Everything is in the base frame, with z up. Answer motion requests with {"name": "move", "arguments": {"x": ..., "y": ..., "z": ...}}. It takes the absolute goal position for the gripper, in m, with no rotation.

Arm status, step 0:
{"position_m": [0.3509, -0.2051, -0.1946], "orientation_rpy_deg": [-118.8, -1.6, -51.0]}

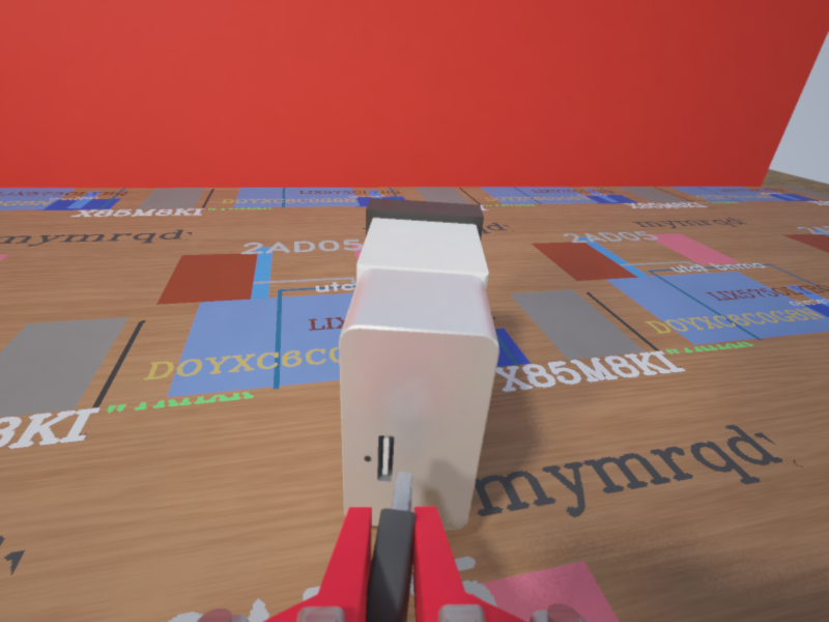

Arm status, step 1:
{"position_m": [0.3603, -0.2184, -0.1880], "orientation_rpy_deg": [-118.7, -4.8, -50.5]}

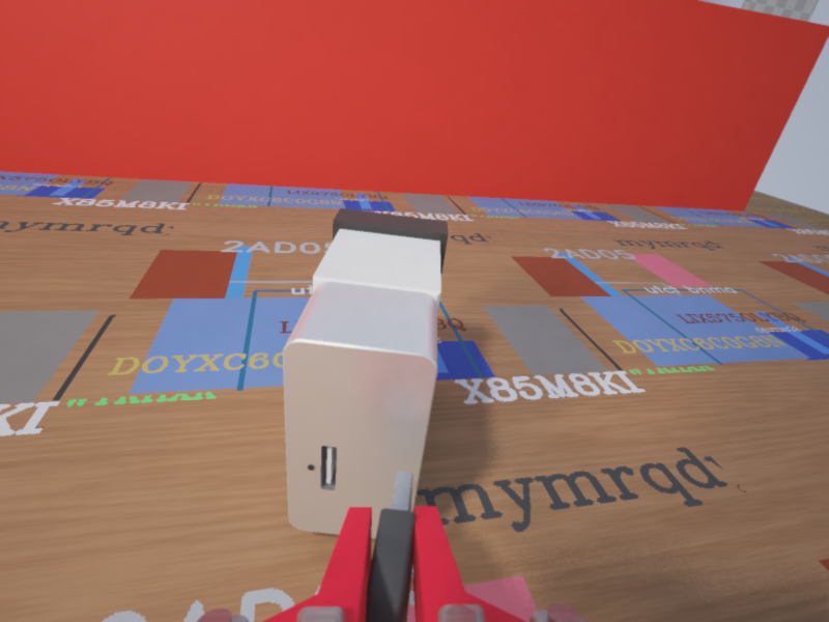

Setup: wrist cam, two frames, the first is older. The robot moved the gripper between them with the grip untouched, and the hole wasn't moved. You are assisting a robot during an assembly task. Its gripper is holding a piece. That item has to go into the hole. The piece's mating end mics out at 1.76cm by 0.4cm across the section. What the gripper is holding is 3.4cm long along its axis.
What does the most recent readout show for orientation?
[-118.7, -4.8, -50.5]
